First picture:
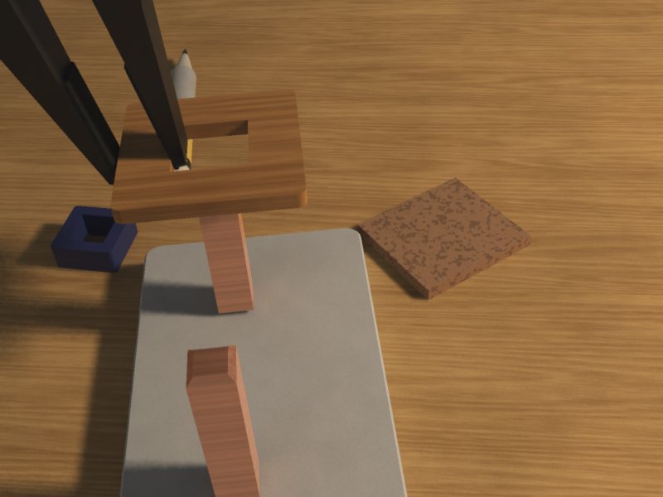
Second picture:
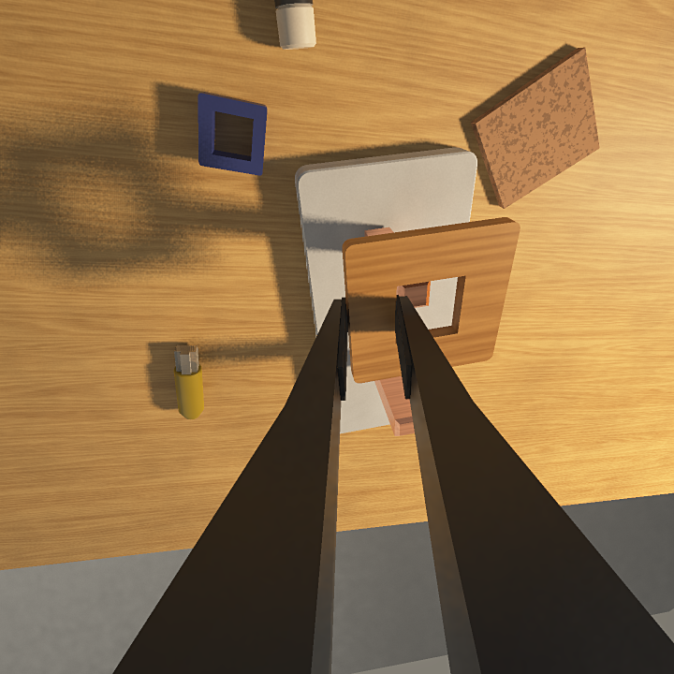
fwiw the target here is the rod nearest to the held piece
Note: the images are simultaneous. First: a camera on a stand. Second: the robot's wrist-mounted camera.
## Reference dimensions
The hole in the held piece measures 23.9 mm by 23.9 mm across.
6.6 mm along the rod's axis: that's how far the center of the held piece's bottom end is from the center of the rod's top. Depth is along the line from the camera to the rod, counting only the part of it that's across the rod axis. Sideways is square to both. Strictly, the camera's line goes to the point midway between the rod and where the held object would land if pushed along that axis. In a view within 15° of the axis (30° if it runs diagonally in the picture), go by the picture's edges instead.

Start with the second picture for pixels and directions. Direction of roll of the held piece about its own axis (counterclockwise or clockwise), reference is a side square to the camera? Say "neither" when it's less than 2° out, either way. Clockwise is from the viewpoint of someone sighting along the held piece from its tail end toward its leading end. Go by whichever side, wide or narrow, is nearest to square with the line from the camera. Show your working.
Across its leading end, its midline runs from (346, 315) to (497, 291)
Square to the camera, that would run from (360, 347) to (492, 255)
So it's rolled about 32° clockwise
Answer: Clockwise
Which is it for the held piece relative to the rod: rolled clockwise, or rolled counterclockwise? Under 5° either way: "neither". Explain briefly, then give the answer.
Across its leading end, its midline runs from (346, 315) to (497, 291)
Matched to the rod, that would run from (346, 315) to (497, 291)
So it's rolled about 0°
Answer: neither
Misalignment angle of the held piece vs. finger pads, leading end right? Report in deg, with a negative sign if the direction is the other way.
-12
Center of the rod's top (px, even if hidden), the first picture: (213, 177)
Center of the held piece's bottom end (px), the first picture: (212, 159)
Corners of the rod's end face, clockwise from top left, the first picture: (200, 170), (227, 167), (227, 184), (199, 187)
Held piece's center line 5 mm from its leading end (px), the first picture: (210, 146)
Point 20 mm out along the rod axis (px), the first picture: (204, 125)
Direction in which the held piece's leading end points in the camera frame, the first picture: [0.04, 0.73, 0.68]
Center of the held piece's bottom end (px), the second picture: (423, 303)
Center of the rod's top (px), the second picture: (415, 296)
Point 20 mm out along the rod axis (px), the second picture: (436, 326)
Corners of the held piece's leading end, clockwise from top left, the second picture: (341, 239), (512, 215), (485, 351), (351, 375)
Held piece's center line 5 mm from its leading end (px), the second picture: (428, 310)
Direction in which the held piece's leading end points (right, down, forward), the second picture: [-0.17, -0.56, 0.81]
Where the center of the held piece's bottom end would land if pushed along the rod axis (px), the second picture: (417, 294)
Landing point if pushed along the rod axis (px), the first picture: (215, 175)
